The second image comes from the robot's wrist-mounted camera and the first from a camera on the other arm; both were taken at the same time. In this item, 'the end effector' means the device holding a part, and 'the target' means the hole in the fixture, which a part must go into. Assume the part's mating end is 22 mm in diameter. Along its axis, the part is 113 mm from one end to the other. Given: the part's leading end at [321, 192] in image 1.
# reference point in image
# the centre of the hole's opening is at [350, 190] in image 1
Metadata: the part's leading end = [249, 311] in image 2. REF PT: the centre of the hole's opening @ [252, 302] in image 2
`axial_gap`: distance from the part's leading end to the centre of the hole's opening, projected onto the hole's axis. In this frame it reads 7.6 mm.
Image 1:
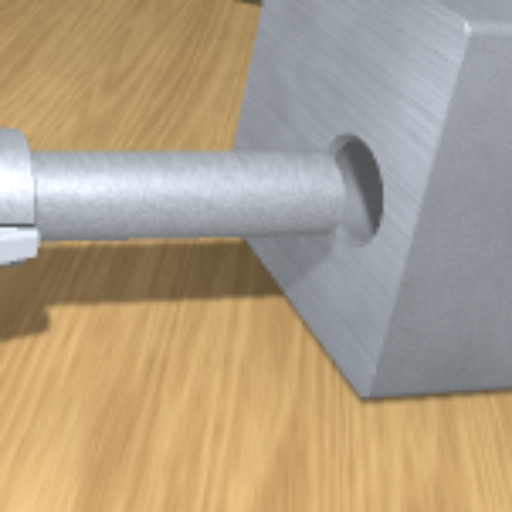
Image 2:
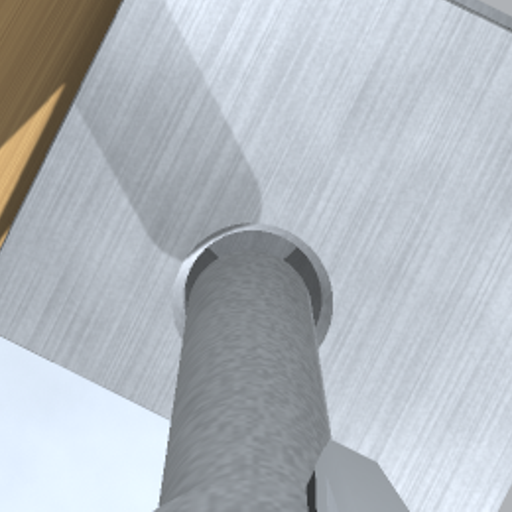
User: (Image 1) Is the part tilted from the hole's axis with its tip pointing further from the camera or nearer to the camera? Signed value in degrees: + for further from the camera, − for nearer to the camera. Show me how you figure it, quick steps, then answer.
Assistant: If it were straight, the part would be seen about 60° from end-on
It's seen about 60° from end-on
Its back end leans 60 - 60 = 0°
=> 0
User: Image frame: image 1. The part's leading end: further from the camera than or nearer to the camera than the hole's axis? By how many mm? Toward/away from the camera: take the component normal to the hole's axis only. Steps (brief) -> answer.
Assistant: Image 1: tip at [321, 192], hole at [350, 190]
Image 2: tip at [249, 311], hole at [252, 302]
Let g be the gap along the axis, d the offset away from image 1's camera, and s the offset downward in image 1
s ≈ 0.4 mm
In image 1 it looks 7.2 mm out along the axis: 0.85 g + 0.53 d = 7.2
In image 2 it looks 1.5 mm out along the axis: 0.37 g - 0.93 d + 0.08 s = 1.5
Solving: g = 7.6 mm, d = 1.4 mm
=> further, 1.4 mm
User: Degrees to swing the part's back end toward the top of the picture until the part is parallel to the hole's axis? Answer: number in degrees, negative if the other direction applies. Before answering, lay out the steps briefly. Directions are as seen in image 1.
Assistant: Tip at [321, 192]
50 mm back along its center line: [142, 194]
If it were straight, that would be at [142, 195]
The difference has a component of 0.6 px toward the top of the picture
At about 4.07 px/mm, that's 0.6 / 4.07 = 0.1 mm
Its back end leans asin(0.1 / 50) = 0° that way
=> 0
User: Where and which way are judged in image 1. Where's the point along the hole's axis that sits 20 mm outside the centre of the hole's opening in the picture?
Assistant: [281, 191]
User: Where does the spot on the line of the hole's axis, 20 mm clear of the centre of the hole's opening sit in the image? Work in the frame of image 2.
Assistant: [252, 350]
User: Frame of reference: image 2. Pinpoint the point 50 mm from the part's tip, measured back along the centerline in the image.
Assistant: [250, 465]
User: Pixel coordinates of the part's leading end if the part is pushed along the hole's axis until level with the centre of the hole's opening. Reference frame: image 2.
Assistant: [249, 295]
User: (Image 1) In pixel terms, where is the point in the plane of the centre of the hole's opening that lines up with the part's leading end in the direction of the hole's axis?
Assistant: [347, 191]
